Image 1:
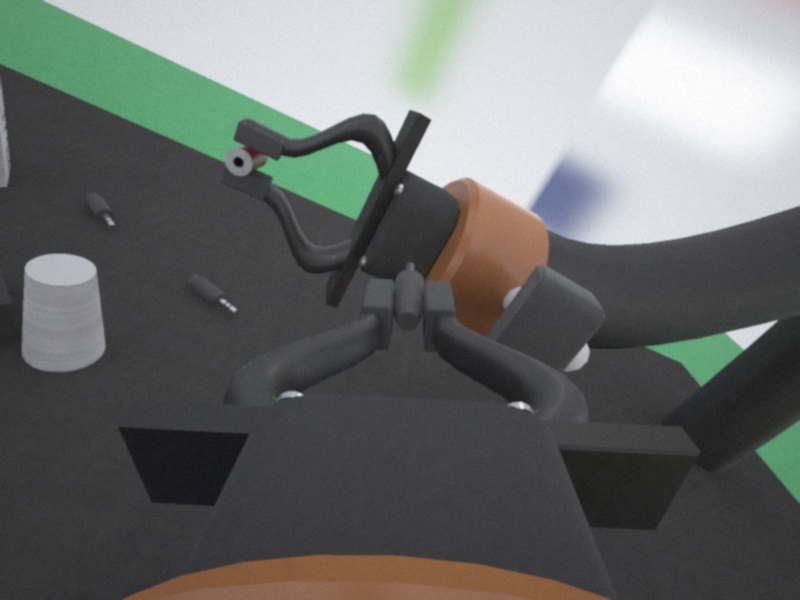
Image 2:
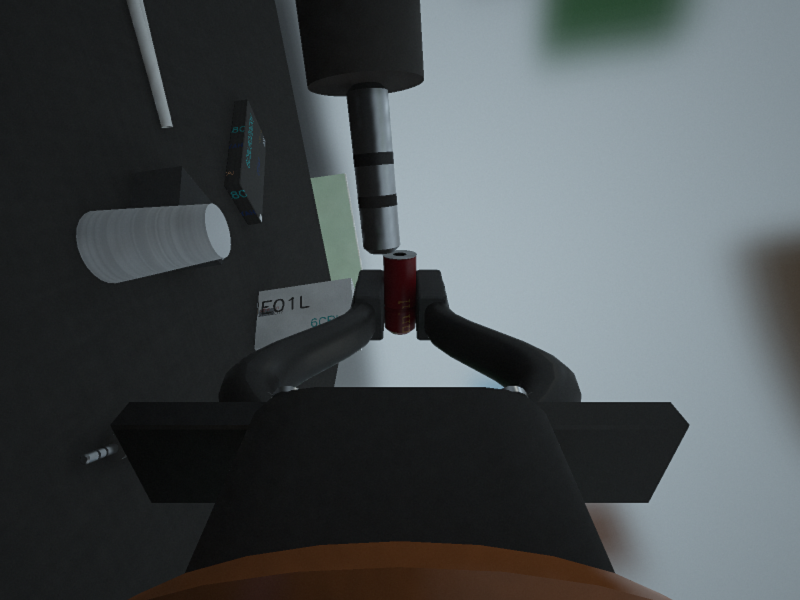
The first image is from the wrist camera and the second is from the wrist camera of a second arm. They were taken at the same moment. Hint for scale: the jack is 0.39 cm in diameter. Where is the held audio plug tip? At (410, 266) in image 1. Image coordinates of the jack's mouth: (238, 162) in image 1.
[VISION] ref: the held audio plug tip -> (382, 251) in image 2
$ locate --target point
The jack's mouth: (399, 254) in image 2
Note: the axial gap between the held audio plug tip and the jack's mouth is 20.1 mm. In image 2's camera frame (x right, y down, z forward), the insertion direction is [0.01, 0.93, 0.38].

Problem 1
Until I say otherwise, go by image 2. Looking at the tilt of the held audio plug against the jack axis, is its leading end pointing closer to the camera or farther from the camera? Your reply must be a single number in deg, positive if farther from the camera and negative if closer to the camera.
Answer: -3
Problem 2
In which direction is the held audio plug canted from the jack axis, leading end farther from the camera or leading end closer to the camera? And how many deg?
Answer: 3° closer
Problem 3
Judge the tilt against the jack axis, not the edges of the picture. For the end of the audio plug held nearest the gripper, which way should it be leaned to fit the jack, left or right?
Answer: right
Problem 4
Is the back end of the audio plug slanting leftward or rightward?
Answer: It slants leftward.
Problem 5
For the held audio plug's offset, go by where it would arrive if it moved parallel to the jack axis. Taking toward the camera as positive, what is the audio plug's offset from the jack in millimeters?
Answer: 71.3 mm
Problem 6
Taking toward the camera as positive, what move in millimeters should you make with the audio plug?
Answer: -71.3 mm
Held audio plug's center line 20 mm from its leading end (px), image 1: (409, 290)
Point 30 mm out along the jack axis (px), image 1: (205, 174)
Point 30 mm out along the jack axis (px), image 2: (399, 140)
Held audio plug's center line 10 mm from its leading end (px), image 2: (371, 137)
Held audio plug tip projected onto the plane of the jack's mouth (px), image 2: (386, 422)
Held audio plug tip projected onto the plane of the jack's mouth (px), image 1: (406, 248)
